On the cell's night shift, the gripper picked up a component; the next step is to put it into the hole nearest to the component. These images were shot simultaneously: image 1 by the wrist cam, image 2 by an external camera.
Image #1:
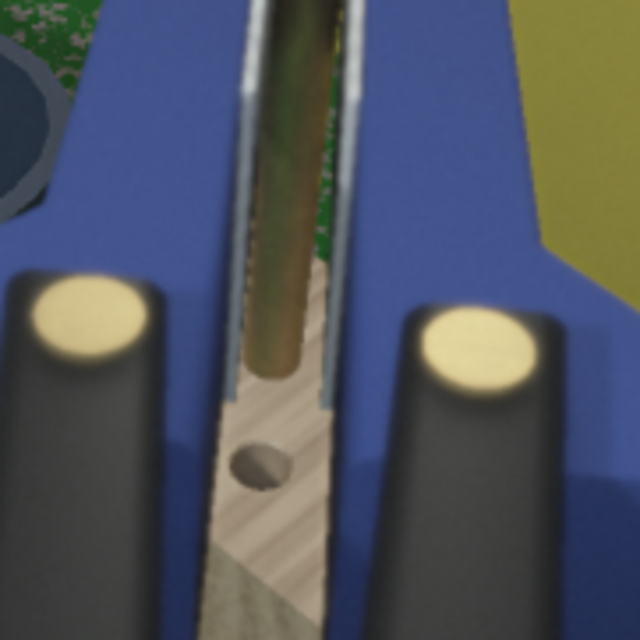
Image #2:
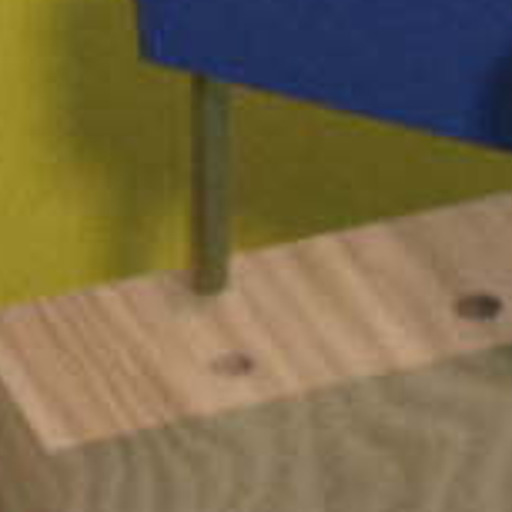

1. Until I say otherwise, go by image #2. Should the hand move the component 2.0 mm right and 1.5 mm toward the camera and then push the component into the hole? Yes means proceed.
No. Swing the component's top 2.6° left, pivoting on its bottom. Then make that move, and slide it straight in.
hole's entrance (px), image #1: (260, 464)
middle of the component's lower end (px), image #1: (271, 357)
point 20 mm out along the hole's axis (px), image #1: (276, 271)
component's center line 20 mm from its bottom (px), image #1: (291, 163)
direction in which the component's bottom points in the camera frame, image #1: [-0.06, 0.82, 0.57]
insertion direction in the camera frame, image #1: [-0.05, 0.85, 0.53]
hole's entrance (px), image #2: (231, 364)
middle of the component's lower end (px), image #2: (207, 284)
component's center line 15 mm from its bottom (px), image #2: (207, 160)
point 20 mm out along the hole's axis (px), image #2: (222, 198)
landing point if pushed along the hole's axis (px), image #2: (211, 357)
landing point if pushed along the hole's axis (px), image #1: (264, 440)
